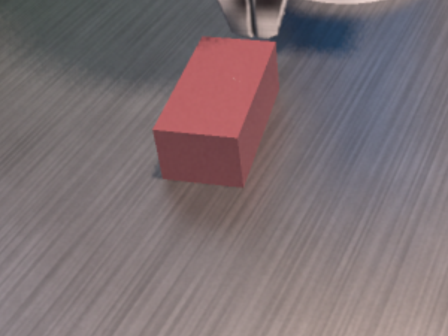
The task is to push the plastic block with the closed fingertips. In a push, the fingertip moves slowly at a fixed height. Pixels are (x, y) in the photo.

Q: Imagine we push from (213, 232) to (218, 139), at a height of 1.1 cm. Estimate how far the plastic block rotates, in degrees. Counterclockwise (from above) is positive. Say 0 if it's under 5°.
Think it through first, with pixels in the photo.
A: In the photo, it goes mostly up.
The center of mass is at (221, 107). Projected to the push's height, it's at (220, 100).
The push's line passes through the center of mass.
Pushing up, through the center of mass, slides it with almost no turn.
Answer: 0
